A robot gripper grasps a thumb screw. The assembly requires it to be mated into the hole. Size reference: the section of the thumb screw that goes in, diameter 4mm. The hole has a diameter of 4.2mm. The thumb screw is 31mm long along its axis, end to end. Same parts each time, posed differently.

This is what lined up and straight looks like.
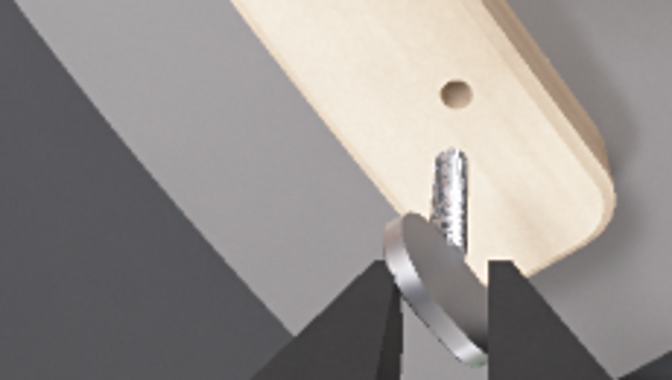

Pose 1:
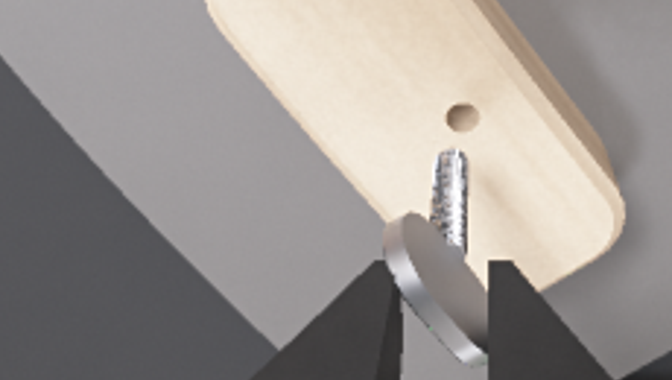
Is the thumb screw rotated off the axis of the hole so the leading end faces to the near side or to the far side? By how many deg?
Far side, 4°
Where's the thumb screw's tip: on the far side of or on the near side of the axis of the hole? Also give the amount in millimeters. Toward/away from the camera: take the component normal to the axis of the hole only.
Near side, 0.2 mm
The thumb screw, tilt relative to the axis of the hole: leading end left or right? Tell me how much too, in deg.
Right, 4°
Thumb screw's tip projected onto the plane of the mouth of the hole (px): (447, 118)

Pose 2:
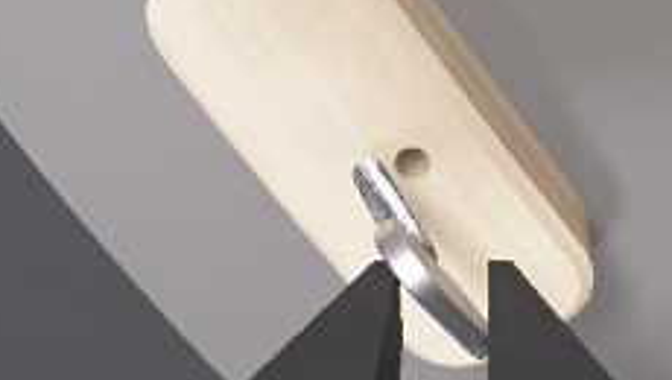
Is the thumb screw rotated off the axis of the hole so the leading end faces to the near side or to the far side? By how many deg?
Far side, 6°
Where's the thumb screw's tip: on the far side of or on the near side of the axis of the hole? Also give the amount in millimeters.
Far side, 1.2 mm
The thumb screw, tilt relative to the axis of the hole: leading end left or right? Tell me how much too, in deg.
Left, 20°
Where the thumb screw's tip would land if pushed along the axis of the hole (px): (370, 163)

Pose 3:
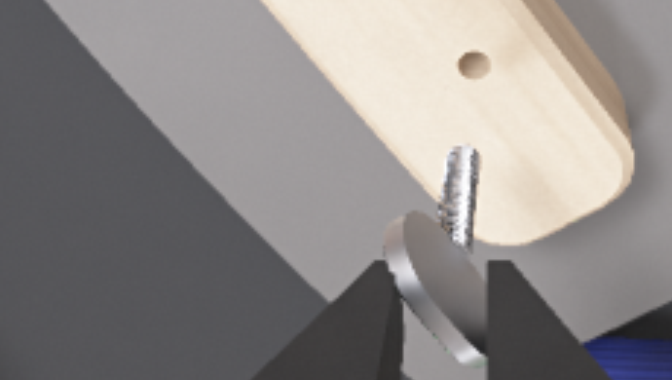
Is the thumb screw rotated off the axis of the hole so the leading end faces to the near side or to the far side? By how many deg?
Far side, 7°
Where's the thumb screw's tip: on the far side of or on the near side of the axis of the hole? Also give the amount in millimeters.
Far side, 2.6 mm
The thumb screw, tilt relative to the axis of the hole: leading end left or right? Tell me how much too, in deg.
Right, 3°
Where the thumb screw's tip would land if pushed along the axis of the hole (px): (466, 82)

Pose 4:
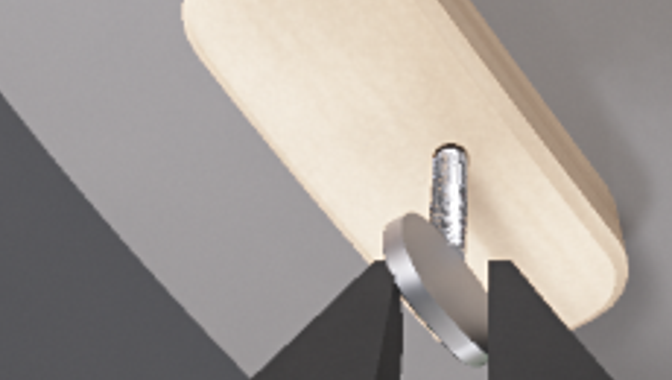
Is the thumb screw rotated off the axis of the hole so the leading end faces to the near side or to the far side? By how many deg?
0°
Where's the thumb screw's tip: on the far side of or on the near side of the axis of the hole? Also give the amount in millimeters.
Near side, 0.1 mm
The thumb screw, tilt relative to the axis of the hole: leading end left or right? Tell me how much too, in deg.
0°
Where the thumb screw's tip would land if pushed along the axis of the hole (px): (450, 158)

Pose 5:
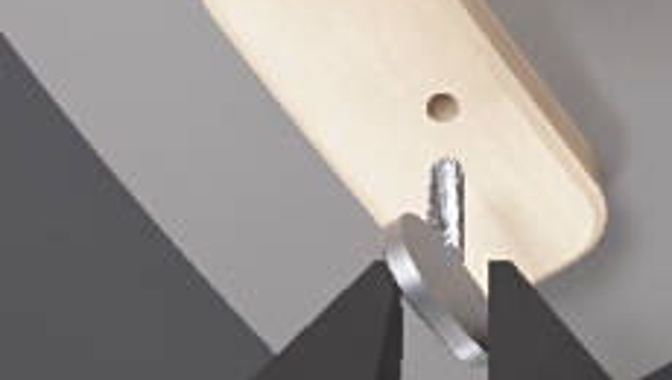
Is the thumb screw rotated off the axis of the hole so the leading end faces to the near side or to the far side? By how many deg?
Far side, 2°
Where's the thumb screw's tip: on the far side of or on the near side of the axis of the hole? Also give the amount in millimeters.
Far side, 1.5 mm
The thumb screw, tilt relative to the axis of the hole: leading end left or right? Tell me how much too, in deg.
0°
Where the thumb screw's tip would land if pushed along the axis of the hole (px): (448, 118)

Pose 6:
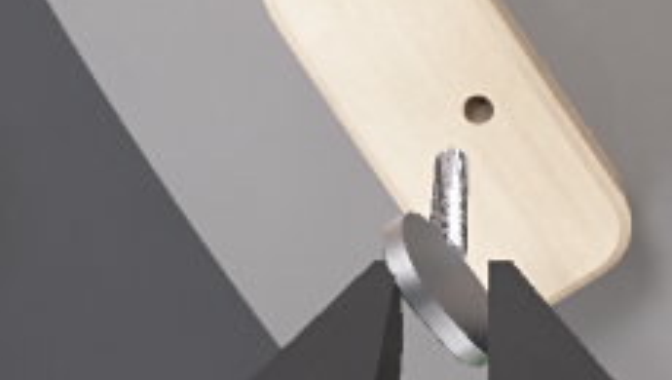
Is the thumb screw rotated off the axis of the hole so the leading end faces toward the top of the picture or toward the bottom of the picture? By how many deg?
Up, 14°
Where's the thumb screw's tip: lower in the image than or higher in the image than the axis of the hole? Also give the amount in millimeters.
Lower, 0.7 mm
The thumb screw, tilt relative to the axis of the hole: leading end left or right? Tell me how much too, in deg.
Left, 3°
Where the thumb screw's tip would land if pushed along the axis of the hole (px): (467, 114)

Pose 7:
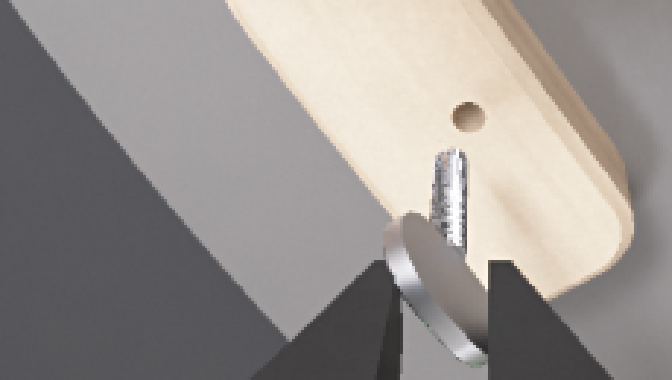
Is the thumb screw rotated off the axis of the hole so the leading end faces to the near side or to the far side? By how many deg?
Far side, 1°
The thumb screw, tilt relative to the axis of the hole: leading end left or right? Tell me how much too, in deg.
Left, 2°
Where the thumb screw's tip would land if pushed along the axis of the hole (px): (458, 116)
